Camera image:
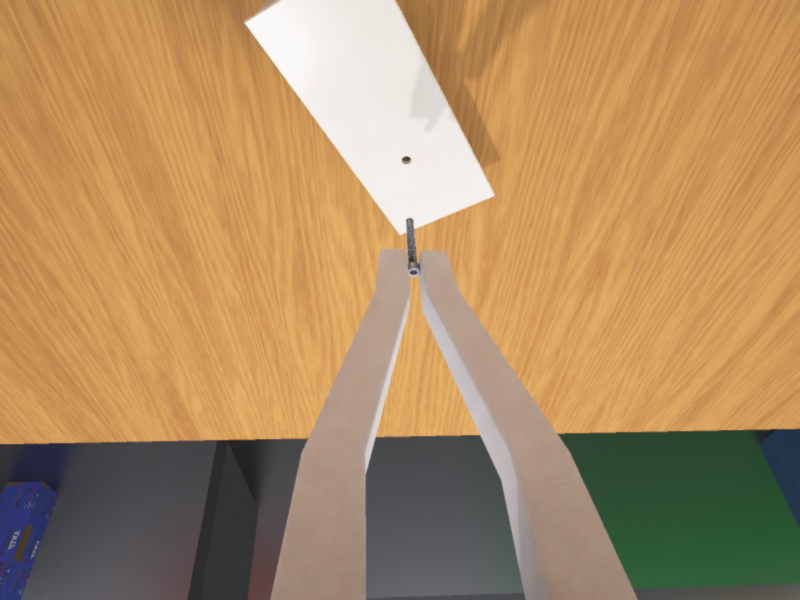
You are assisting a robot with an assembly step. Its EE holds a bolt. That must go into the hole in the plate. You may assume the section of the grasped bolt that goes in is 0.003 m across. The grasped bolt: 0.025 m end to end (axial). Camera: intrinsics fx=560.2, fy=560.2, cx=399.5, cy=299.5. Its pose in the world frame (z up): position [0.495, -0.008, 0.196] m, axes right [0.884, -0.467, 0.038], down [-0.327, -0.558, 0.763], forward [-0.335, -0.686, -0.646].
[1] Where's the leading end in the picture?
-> (409, 220)
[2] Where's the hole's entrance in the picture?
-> (406, 160)
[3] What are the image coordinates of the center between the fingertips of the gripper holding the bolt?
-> (412, 261)
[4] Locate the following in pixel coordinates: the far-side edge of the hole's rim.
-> (406, 164)
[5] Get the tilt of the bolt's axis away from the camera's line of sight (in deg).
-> 42°
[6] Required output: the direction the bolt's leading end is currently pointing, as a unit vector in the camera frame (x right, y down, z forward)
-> [-0.04, -0.76, 0.65]
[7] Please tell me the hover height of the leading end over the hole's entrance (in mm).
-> 32.4 mm
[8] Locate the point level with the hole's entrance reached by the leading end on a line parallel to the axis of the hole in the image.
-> (405, 164)
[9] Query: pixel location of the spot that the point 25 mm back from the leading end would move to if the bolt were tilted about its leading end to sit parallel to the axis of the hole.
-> (413, 272)
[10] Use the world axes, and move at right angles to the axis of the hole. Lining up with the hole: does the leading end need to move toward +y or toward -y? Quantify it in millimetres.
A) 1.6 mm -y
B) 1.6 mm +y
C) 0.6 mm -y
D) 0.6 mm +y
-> B
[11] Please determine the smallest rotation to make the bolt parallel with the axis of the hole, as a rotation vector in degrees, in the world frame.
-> [0, 0, 0]
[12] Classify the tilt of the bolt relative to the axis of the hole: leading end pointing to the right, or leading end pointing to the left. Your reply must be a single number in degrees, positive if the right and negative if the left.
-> 0
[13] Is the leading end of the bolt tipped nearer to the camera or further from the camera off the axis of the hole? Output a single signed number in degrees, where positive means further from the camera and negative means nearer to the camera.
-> 0
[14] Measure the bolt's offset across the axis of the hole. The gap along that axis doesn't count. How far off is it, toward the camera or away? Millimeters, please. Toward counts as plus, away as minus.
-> -1.9 mm
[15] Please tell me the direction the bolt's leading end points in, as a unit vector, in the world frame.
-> [0.00, 0.00, -1.00]
